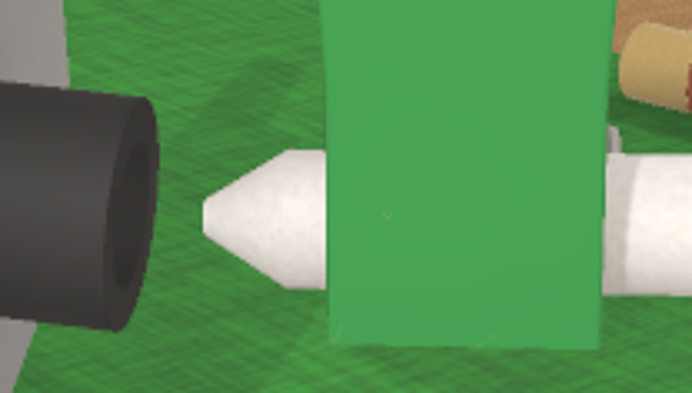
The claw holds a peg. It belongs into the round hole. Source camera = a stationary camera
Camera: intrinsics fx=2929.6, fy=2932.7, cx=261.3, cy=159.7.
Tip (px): (204, 217)
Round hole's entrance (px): (131, 214)
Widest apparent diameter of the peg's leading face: 35 px
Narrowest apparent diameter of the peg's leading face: 4 px
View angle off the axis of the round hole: 78°
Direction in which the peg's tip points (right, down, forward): [-1.00, -0.02, 0.08]
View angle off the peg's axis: 84°
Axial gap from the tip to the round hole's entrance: 6 mm
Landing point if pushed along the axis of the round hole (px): (130, 208)
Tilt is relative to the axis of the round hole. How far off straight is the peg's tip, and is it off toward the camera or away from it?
5°, toward the camera
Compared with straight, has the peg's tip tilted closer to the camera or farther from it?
Closer to the camera.
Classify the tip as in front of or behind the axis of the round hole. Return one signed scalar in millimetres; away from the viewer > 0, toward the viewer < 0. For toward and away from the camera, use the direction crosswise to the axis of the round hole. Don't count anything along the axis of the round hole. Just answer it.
-1
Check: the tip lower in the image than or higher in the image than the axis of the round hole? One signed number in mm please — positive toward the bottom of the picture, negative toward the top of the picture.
-1
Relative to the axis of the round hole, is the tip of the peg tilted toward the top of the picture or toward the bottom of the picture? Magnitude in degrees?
Down, 6°
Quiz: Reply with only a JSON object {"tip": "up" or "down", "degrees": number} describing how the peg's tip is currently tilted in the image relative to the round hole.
{"tip": "down", "degrees": 6}
